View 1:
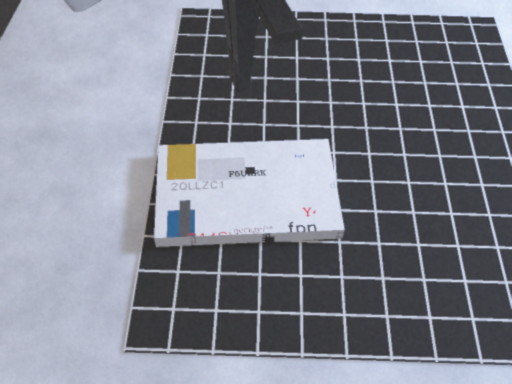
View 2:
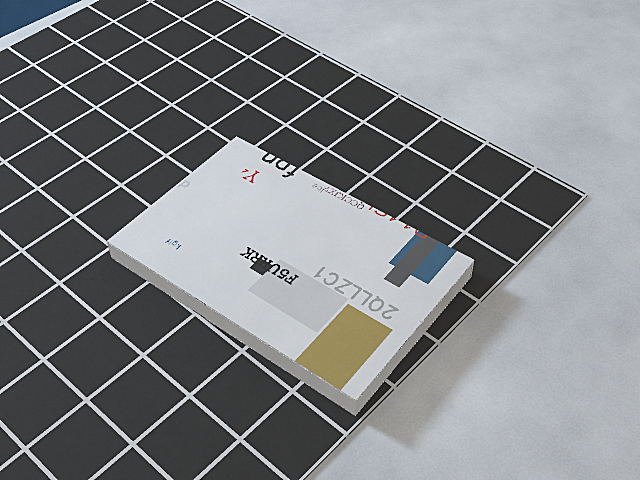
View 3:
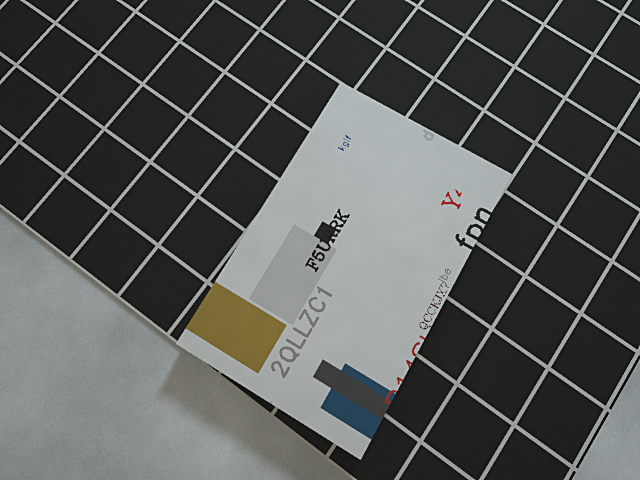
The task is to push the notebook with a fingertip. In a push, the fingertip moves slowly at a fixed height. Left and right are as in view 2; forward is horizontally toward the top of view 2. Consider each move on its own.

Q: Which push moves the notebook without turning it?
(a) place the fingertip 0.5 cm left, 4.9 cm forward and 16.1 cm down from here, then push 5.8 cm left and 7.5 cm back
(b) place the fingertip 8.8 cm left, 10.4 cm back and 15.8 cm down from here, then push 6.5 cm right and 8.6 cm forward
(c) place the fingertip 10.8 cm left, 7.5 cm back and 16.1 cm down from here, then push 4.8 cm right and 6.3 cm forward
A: (b)

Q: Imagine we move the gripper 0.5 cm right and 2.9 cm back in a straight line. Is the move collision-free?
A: Yes

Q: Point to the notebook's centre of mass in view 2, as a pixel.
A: [288, 259]

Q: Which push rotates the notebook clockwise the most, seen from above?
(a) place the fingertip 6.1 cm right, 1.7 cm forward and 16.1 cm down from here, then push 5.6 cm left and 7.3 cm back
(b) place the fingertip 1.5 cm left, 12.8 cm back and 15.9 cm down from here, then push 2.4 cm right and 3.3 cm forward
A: (a)

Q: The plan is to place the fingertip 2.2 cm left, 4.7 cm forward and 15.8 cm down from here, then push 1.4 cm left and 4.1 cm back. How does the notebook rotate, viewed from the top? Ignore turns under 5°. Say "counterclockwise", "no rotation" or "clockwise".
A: counterclockwise

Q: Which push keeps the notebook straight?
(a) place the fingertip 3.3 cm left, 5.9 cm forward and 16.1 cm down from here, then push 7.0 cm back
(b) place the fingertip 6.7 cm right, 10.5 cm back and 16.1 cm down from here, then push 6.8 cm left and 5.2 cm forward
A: (b)

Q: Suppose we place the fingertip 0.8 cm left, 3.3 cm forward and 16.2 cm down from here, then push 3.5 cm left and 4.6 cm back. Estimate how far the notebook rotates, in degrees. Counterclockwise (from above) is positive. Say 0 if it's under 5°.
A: 21

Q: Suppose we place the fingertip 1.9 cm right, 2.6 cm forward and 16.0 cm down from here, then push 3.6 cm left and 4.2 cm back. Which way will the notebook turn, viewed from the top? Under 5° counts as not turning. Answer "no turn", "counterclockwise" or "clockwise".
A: no turn

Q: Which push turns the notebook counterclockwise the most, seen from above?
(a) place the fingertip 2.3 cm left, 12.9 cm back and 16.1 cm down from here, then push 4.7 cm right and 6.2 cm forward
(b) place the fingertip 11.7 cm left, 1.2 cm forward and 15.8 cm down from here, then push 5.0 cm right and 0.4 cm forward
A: (a)

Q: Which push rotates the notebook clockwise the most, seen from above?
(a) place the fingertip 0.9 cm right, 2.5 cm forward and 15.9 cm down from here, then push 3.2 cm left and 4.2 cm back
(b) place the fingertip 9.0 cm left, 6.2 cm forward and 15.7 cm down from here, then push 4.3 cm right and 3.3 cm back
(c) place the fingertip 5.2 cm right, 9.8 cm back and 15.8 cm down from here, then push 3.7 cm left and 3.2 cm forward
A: (b)
